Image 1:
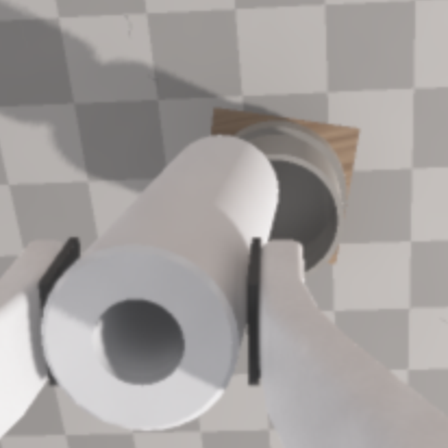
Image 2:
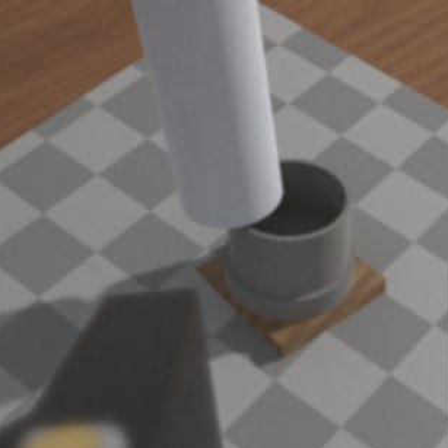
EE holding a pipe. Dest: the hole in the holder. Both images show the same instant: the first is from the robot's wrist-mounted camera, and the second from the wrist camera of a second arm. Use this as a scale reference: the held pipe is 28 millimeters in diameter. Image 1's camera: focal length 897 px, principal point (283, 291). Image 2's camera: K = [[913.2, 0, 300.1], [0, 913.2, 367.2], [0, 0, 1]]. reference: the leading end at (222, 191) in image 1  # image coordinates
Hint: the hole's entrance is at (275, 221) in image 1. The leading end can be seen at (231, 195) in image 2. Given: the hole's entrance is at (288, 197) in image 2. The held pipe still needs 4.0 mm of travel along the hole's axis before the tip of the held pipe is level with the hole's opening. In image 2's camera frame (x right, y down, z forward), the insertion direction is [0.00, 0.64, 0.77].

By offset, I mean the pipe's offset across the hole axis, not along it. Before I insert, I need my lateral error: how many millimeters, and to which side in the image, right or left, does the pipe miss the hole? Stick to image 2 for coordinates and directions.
16 mm, left
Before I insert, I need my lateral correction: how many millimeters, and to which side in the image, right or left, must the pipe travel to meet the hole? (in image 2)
16 mm, right
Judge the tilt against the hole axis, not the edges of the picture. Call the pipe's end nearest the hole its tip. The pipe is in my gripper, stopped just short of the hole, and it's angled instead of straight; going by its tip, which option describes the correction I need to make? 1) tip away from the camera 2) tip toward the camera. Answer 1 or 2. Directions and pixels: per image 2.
1
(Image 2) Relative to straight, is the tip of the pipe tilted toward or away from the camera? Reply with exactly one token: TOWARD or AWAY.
TOWARD
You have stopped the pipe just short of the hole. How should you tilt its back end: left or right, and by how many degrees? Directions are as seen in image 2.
Right, 5.1°
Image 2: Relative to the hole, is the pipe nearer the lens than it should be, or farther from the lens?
Nearer
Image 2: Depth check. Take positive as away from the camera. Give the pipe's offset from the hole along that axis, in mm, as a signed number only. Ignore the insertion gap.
-3
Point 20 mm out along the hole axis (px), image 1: (273, 248)
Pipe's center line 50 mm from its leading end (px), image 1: (193, 243)
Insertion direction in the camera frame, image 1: [0.01, -0.39, 0.92]
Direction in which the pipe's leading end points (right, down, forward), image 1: [0.05, -0.31, 0.95]
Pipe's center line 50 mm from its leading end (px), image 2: (199, 23)
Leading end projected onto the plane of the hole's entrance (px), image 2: (232, 206)
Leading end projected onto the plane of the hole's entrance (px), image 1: (223, 186)
